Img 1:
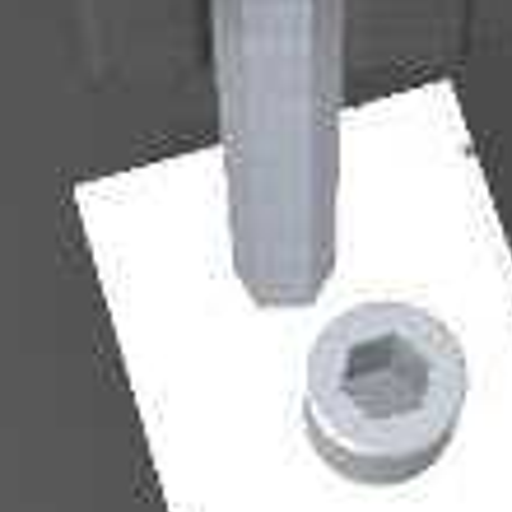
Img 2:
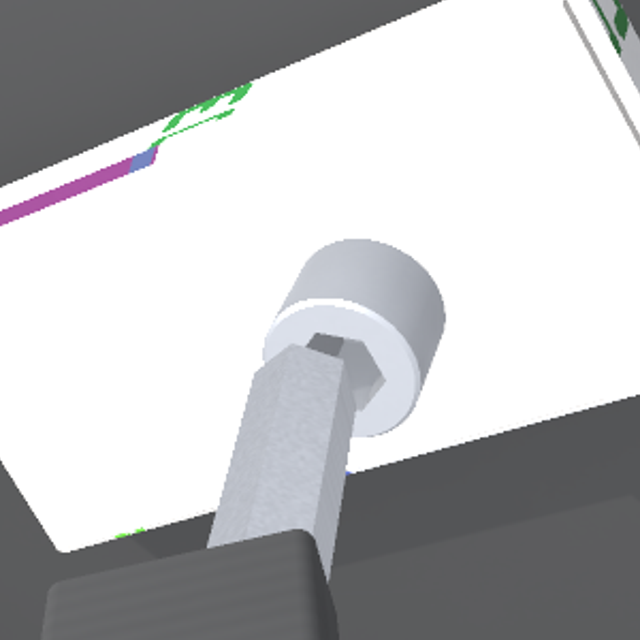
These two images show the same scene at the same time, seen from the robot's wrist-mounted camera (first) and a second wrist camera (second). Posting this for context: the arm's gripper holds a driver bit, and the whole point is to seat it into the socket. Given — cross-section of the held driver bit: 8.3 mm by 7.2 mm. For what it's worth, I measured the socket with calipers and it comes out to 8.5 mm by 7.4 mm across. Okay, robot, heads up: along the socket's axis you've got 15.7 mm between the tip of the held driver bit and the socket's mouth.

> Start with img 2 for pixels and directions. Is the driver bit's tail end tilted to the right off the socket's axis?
Yes
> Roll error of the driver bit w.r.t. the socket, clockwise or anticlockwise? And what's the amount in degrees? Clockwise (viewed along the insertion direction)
15° clockwise
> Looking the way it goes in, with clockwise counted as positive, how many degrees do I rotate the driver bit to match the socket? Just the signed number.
-15
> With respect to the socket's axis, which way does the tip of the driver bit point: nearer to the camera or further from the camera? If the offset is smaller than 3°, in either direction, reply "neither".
Further
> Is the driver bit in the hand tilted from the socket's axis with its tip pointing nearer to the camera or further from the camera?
Further
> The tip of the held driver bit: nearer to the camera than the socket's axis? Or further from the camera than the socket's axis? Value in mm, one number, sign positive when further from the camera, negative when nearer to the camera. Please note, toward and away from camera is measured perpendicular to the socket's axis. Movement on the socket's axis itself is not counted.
-9.6
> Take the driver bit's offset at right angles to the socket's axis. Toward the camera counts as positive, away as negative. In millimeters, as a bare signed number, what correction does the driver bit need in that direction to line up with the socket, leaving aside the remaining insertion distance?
-9.6
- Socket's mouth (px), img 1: (386, 376)
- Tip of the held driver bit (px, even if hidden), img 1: (284, 272)
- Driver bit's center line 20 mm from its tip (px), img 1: (280, 119)
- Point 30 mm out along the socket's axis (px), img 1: (411, 246)
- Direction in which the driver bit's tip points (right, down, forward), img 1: [0.03, 0.37, 0.93]
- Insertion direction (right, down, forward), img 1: [0.02, 0.20, 0.98]
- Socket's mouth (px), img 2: (339, 372)
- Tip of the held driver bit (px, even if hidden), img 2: (305, 385)
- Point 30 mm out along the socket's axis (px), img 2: (231, 606)
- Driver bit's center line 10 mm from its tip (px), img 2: (289, 462)
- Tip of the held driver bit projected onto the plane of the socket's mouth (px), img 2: (356, 281)
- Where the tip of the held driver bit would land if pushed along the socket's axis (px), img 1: (284, 337)
